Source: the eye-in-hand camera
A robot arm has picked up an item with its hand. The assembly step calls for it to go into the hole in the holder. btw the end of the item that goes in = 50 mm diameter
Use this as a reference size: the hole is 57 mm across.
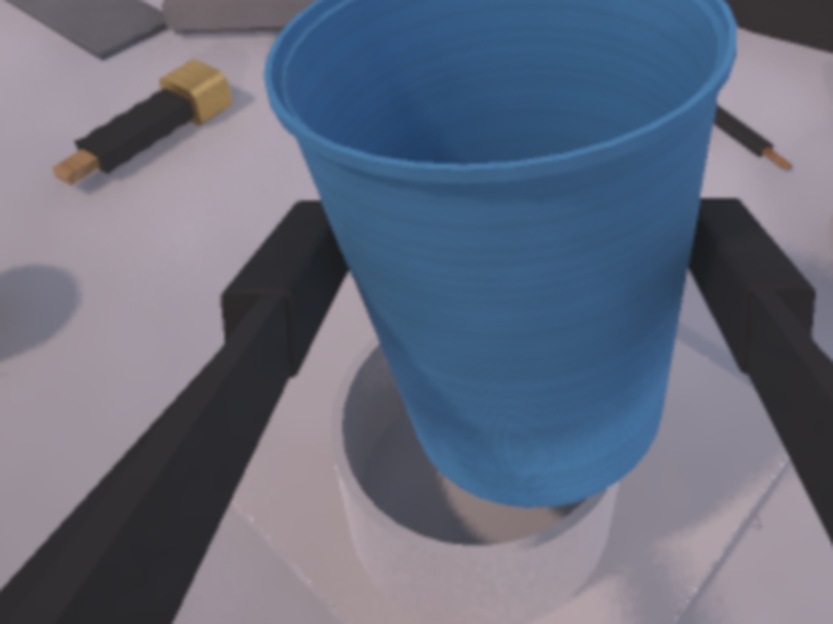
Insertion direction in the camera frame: [-0.02, 0.76, 0.65]
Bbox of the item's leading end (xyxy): [414, 304, 663, 507]
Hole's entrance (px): [480, 410]
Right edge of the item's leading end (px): [662, 388]

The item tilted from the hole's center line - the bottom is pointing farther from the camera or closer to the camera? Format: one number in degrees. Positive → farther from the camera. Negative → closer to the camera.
-5
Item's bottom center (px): [537, 394]
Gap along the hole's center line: 8.2 mm

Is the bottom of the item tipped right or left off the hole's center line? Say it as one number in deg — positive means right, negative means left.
6

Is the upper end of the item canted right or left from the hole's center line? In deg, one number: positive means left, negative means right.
6

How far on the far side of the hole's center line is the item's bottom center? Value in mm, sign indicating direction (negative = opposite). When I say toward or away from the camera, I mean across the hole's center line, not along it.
-1.3

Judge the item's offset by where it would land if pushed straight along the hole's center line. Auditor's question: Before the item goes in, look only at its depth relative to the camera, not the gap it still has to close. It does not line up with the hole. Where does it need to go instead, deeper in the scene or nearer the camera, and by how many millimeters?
Deeper in the scene, 1.3 mm
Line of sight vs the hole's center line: 33°
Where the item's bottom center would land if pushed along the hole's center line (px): [536, 417]

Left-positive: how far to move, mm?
11.7 mm

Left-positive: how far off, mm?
-11.7 mm
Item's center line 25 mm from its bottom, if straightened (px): [542, 314]
